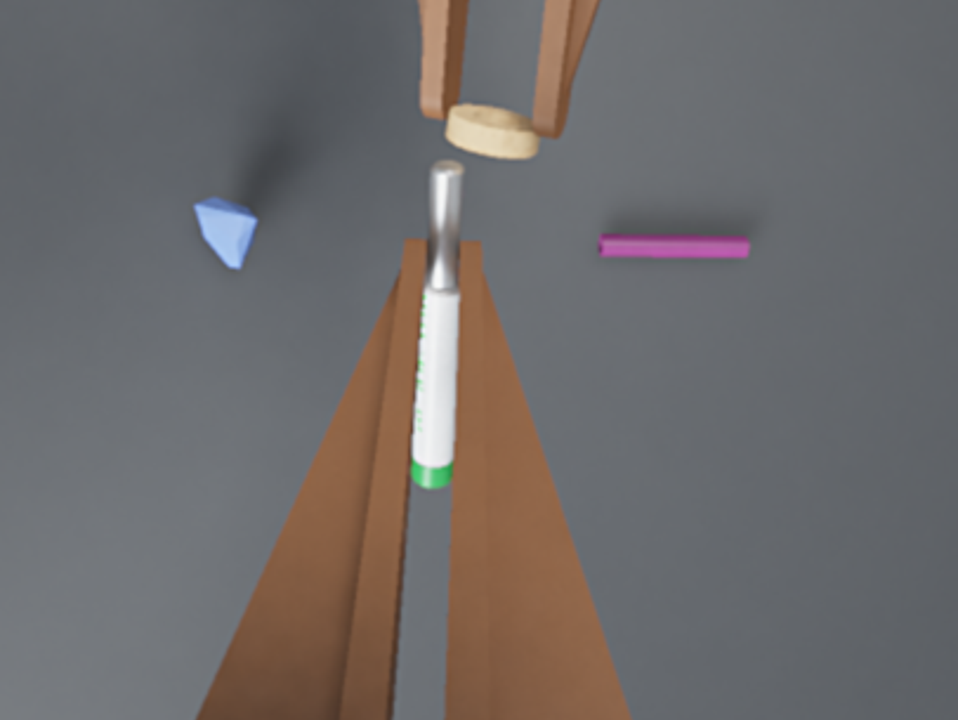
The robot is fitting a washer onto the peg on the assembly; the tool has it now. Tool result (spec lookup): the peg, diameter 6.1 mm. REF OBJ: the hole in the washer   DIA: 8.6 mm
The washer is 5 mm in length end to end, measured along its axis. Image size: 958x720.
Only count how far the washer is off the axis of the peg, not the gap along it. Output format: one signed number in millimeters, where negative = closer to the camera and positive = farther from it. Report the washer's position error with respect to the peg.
5.5
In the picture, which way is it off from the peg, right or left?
right
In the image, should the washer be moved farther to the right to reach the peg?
No
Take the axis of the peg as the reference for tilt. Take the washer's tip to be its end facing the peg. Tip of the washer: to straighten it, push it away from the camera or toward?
Away
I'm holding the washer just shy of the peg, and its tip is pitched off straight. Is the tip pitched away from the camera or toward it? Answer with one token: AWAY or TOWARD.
TOWARD
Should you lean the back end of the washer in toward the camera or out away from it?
toward
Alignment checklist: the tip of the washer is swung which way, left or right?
left
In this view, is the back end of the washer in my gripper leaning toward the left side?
No
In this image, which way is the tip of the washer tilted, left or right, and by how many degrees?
Left, 7 degrees
